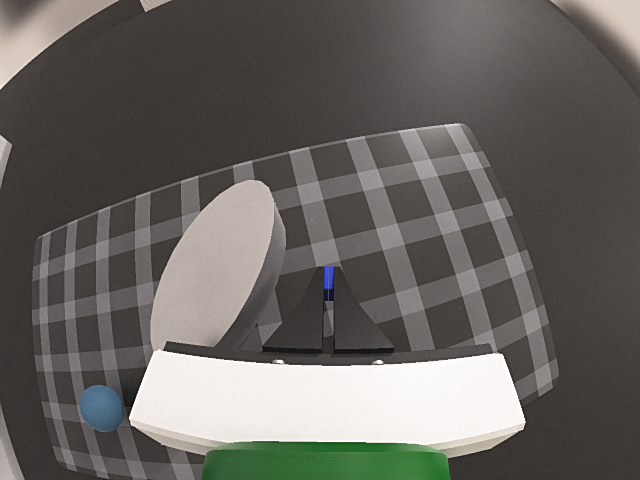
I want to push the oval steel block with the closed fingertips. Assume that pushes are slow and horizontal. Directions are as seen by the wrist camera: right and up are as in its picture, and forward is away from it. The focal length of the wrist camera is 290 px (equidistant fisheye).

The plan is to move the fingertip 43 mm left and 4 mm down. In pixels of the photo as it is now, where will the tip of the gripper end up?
[244, 278]

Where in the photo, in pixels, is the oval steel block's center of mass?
[223, 279]

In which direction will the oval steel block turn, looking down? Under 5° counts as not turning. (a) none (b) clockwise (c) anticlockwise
a

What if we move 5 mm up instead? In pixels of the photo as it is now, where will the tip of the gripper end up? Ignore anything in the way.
[328, 262]

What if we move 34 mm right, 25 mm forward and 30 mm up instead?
[384, 217]

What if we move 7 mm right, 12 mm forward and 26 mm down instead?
[340, 315]

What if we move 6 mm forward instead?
[328, 270]
